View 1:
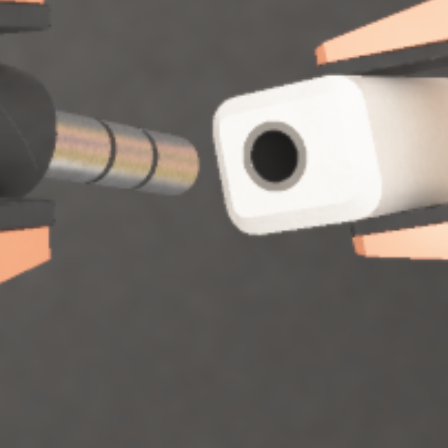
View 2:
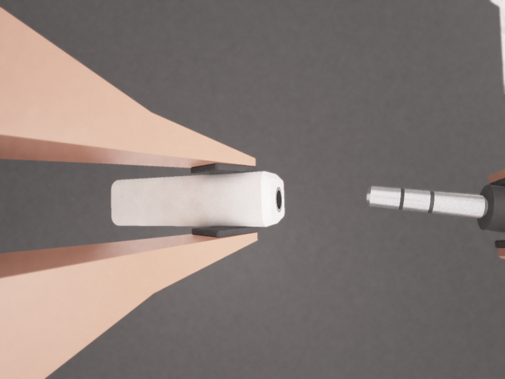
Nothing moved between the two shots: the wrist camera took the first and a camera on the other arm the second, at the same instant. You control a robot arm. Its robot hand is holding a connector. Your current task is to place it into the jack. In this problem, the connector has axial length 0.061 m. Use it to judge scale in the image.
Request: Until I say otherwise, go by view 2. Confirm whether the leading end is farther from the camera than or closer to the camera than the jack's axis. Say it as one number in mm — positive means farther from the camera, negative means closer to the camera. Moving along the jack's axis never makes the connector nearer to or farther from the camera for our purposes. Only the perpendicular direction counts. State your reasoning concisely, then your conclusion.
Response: View 2: leading end at (367, 195), jack at (278, 199)
View 1: leading end at (177, 166), jack at (274, 156)
Let g be the gap along the axis, d the offset away from view 2's camera, and s the offset downward in view 2
s ≈ -0.6 mm
In view 2 it looks 27.3 mm out along the axis: 0.97 g + 0.26 d = 27.3
In view 1 it looks 10.3 mm out along the axis: 0.46 g + 0.88 d + 0.08 s = 10.3
Solving: g = 29.1 mm, d = -3.4 mm
Answer: -3.4
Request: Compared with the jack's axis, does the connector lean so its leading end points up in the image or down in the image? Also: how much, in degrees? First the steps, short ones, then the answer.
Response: Leading end at (367, 195)
30 mm back along its center line: (484, 207)
If it were straight, that would be at (483, 192)
The difference has a component of 14.9 px down in the image
At about 3.67 px/mm, that's 14.9 / 3.67 = 4.1 mm
Its tail end leans asin(4.1 / 30) = 8° that way, so its leading end points up in the image
Answer: Up, 8°
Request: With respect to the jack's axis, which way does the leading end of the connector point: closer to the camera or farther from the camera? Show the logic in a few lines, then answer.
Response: Leading end at (367, 195)
30 mm back along its center line: (484, 207)
If it were straight, that would be at (483, 192)
The difference has a component of 1.5 px closer to the camera
At about 1.48 px/mm, that's 1.5 / 1.48 = 1.0 mm
Its tail end leans asin(1.0 / 30) = 2° that way, so its leading end points farther from the camera
Answer: Farther
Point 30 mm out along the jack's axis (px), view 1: (145, 167)
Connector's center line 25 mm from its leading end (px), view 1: (35, 141)
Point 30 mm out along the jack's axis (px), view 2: (369, 197)
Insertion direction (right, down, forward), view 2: [-0.94, 0.04, 0.34]
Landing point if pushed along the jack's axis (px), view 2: (276, 198)
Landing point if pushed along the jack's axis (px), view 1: (300, 155)
